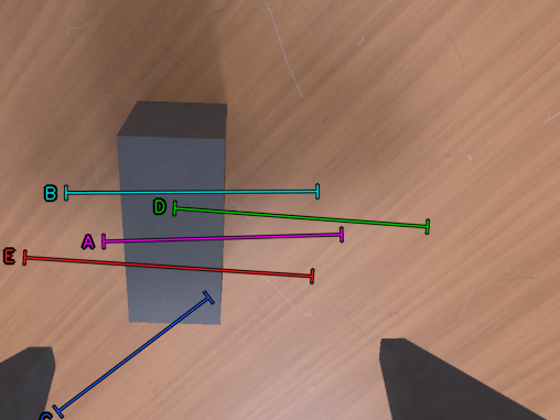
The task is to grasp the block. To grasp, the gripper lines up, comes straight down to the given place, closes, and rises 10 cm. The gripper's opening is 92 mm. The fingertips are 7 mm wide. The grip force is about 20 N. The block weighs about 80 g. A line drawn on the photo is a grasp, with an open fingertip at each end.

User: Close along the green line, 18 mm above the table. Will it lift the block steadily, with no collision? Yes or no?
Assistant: No
